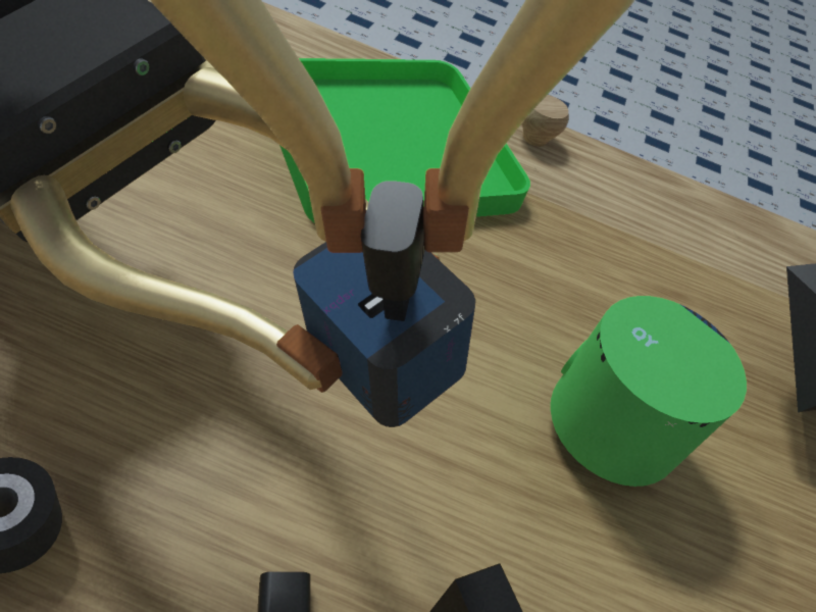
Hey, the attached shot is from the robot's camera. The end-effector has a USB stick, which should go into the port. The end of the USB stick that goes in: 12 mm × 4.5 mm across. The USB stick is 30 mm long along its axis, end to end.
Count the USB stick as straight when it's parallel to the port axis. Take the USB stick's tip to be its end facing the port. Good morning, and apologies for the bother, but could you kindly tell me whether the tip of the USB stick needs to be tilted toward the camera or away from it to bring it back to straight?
Toward

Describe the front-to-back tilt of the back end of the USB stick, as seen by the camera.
Leaning toward the camera

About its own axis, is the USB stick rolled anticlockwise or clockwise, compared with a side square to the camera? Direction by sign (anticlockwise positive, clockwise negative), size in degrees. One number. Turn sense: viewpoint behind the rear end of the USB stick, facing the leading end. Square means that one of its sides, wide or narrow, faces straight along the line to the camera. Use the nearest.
-15

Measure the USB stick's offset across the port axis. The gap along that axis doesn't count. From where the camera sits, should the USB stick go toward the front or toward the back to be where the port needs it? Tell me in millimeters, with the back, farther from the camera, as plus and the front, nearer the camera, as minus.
+1.7 mm

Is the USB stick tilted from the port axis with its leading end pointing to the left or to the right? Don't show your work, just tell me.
Right

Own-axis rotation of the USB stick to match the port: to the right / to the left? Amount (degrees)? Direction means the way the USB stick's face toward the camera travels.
Left, 39°

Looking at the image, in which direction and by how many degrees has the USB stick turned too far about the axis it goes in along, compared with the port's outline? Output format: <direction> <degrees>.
counterclockwise 39

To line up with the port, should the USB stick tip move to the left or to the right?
Left

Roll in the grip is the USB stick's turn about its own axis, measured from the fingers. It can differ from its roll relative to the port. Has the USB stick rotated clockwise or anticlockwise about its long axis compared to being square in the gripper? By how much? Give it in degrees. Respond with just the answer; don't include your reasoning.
Clockwise, 11°
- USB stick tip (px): (399, 297)
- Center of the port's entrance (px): (385, 296)
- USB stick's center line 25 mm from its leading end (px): (393, 230)
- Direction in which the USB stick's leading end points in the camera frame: [0.04, 0.51, 0.86]
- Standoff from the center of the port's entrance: 1.9 mm
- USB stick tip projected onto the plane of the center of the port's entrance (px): (399, 302)
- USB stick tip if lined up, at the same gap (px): (385, 291)
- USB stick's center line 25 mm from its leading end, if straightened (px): (398, 227)
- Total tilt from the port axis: 3°
